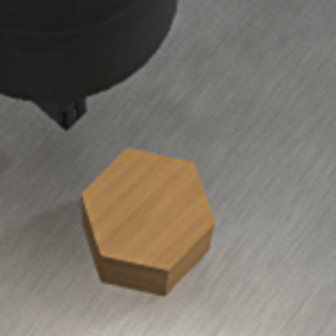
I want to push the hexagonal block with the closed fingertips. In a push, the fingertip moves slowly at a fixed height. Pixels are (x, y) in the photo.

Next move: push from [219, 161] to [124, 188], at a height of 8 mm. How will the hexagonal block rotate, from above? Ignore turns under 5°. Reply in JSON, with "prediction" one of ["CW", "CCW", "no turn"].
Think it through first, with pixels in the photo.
In the photo, it goes mostly left.
The center of mass is at [146, 223]. Projected to the push's height, it's at [145, 229].
The push's line passes above the center of mass.
Pushing left, above the center of mass, turns it counterclockwise.
Answer: {"prediction": "CCW"}
